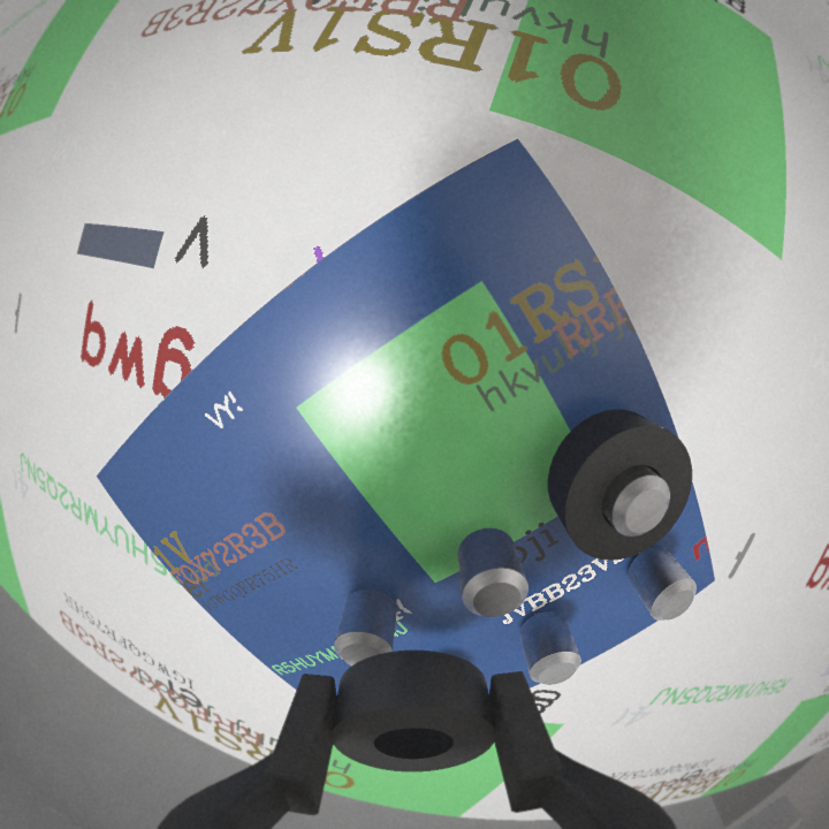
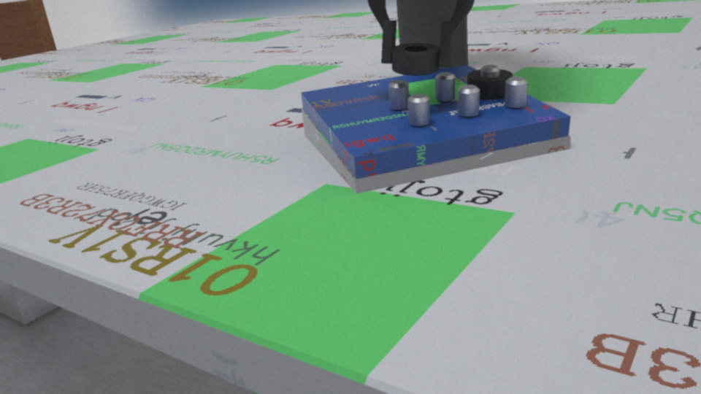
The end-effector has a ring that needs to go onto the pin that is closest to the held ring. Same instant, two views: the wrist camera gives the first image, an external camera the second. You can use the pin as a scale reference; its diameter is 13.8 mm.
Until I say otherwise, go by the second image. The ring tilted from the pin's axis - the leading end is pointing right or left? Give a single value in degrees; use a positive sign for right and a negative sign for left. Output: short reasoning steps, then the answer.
Leading end at [415, 68]
10 mm back along its center line: [415, 53]
If it were straight, that would be at [415, 53]
The difference has a component of 0.7 px right
At about 1.54 px/mm, that's 0.7 / 1.54 = 0.5 mm
Its back end leans asin(0.5 / 10) = 3° that way, so its leading end points left
So: -3
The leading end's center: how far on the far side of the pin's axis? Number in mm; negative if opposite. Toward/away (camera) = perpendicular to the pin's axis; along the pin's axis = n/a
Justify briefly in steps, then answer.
The second image: leading end at [415, 68], pin at [398, 81]
The first image: leading end at [413, 692], pin at [361, 657]
Let g be the gap along the axis, d the offset away from the second image's camera, and s the offset to the right in the second image
s ≈ 11.6 mm
In the second image it looks 7.7 mm out along the axis: 0.96 g + 0.29 d = 7.7
In the first image it looks 6.3 mm out along the axis: 0.79 g - 0.56 d - 0.24 s = 6.3
Solving: g = 9.1 mm, d = -3.4 mm
So: -3.4
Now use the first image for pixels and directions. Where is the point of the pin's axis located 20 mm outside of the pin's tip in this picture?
[348, 728]
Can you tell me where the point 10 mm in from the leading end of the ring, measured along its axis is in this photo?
[413, 731]
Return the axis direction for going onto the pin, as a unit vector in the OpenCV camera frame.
[0.03, -0.26, 0.96]
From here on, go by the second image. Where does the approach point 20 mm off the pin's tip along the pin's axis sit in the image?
[397, 52]
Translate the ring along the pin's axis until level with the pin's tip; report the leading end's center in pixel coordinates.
[415, 82]
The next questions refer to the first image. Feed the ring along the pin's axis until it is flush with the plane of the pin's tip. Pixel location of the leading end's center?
[414, 661]
